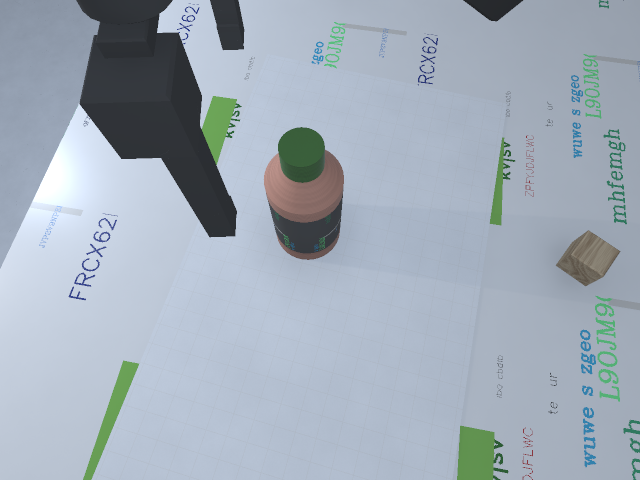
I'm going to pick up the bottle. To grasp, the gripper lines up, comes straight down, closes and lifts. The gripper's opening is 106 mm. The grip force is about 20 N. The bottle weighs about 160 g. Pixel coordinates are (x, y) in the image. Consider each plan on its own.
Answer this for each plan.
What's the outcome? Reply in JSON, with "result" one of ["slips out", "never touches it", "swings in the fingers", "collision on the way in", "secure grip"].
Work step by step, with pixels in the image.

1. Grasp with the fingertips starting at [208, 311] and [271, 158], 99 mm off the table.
Way in: a finger hits the bottle at [279, 158].
Answer: {"result": "collision on the way in"}

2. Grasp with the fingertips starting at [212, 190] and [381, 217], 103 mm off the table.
Way in: clear.
Between the pads: nothing. They close 7 mm to the side of it.
Answer: {"result": "never touches it"}

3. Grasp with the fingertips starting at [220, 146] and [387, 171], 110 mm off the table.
Way in: clear.
The fingers overlap it by 14 mm from their tips.
Width at the pads: 27 mm
Once gripped, the pads press on it head-on.
Weight: about 160 g
Center of mass: [305, 201], 1 mm horizontally from the middle of where it's gripped
The pads can hold that.
Answer: {"result": "secure grip"}

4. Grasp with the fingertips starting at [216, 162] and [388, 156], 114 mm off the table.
Way in: clear.
The fingers overlap it by 10 mm from their tips.
Width at the pads: 27 mm
Once gripped, the pads press on it head-on.
Weight: about 160 g
Center of mass: [305, 201], 3 mm horizontally from the middle of where it's gripped
The pads can hold that.
Answer: {"result": "secure grip"}
